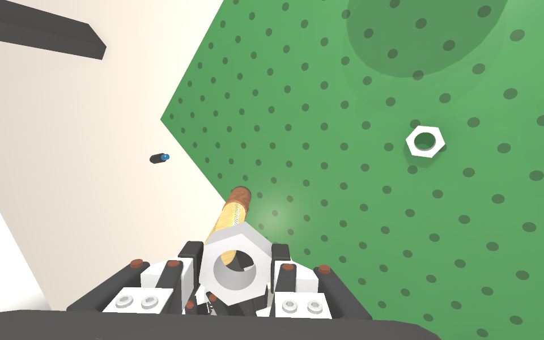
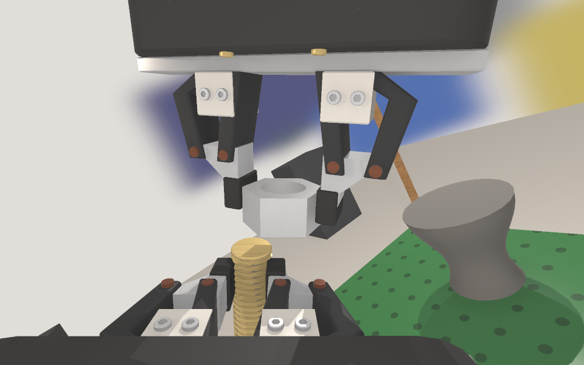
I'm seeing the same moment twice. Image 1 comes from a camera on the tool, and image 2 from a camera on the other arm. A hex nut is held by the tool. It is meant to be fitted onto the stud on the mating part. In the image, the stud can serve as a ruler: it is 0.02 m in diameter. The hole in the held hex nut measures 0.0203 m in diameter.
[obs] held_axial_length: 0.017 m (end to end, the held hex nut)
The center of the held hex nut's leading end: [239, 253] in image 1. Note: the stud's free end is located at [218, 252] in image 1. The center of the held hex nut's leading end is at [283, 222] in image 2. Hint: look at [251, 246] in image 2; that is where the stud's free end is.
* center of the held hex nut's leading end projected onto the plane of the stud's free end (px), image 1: [241, 243]
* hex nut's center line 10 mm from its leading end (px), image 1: [236, 263]
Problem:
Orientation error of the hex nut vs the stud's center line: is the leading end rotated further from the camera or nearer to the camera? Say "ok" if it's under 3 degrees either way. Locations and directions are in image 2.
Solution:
ok
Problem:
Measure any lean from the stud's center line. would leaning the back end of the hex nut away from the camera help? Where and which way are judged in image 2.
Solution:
no
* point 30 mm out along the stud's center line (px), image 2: [250, 186]
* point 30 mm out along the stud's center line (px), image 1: [206, 282]
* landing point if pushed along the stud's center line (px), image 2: [282, 246]
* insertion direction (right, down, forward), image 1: [0.00, -0.17, 0.99]
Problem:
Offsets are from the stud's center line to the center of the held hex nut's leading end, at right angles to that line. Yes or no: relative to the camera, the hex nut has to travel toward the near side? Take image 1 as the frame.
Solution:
No
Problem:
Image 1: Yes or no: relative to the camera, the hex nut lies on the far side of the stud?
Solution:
No
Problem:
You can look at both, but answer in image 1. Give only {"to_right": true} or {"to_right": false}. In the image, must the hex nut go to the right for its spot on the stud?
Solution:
{"to_right": false}
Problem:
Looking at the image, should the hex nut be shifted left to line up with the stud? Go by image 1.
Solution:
Yes
